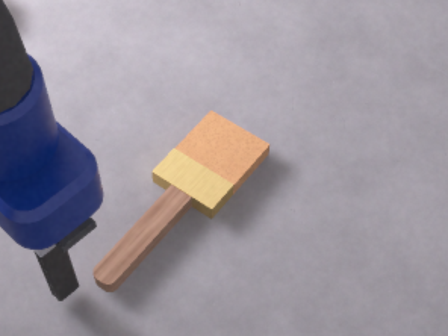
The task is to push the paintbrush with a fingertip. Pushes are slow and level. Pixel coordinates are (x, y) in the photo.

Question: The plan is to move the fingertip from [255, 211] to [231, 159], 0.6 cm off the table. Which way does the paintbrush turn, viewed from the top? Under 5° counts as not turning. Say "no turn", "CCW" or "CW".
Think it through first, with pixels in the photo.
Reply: In the photo, it goes mostly up.
The center of mass is at [187, 188].
The push's line passes right of the center of mass.
Pushing up, right of the center of mass, turns it counterclockwise.
Answer: CCW
